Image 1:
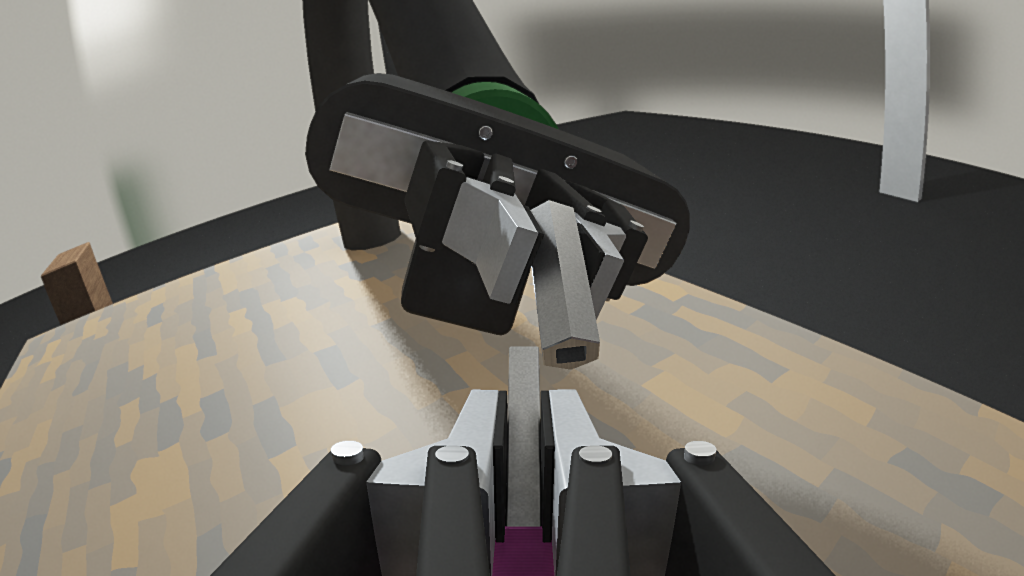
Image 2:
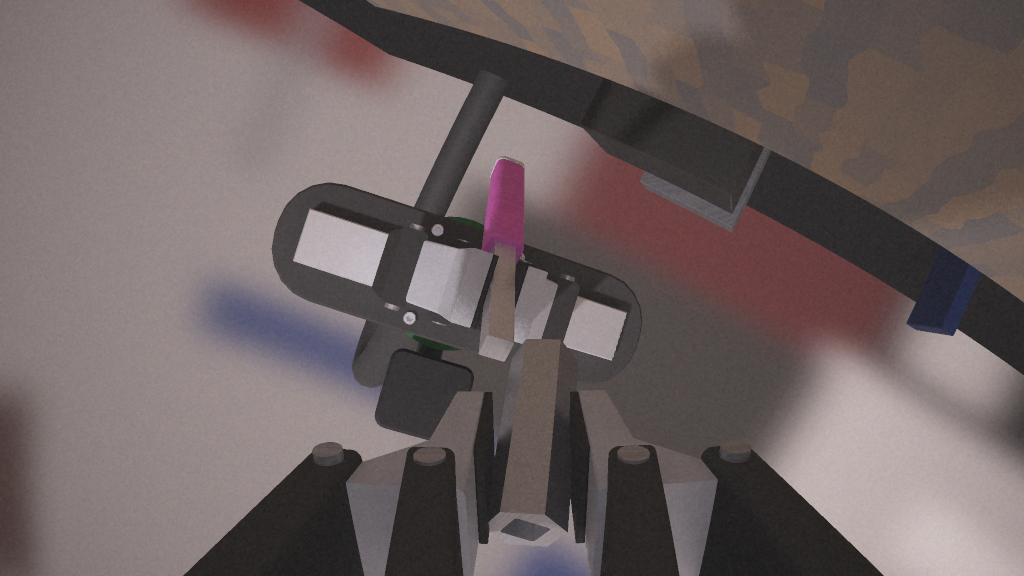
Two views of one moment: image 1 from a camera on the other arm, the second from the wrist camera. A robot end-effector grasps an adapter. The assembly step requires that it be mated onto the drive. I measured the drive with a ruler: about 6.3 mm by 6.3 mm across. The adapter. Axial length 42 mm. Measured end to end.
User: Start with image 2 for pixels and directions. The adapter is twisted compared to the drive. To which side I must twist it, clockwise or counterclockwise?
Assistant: Counterclockwise
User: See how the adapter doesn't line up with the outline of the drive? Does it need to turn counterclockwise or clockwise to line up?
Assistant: counterclockwise
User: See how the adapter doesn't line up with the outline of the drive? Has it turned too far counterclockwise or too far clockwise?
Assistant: clockwise
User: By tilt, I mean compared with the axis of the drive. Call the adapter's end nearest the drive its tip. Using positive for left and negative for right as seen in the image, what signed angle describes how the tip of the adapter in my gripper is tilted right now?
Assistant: -6°
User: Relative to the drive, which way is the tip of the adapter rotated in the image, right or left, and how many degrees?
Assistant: Right, 6 degrees
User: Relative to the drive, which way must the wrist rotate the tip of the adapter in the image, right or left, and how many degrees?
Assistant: Left, 6 degrees
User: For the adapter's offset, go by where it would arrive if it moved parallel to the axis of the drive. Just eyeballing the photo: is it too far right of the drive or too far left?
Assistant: It's too far right.
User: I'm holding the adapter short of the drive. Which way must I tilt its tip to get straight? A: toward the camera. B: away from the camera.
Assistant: B
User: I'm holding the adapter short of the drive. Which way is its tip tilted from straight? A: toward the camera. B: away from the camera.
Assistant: A
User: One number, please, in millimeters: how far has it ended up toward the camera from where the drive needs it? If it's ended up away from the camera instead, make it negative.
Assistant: -1.2 mm
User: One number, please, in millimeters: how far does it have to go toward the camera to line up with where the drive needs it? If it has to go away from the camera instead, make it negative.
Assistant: +1.2 mm
